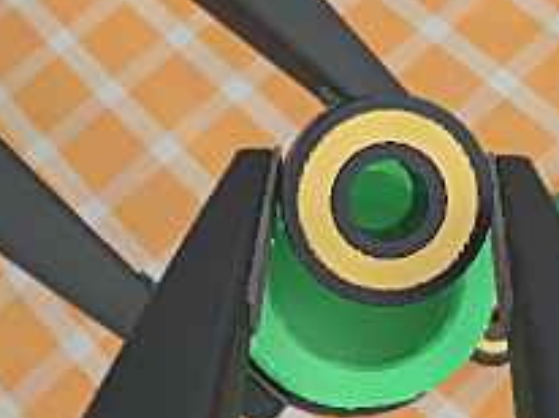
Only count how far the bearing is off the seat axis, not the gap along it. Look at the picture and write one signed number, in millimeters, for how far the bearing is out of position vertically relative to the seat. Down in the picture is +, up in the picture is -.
-10.2 mm
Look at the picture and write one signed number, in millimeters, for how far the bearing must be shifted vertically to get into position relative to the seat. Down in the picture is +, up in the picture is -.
+10.2 mm
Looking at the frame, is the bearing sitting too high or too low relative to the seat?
Too high
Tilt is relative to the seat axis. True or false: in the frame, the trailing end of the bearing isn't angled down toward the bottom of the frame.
False
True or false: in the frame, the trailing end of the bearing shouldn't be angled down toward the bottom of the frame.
True
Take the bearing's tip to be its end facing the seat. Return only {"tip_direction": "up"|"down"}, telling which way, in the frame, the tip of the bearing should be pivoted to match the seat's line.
{"tip_direction": "down"}
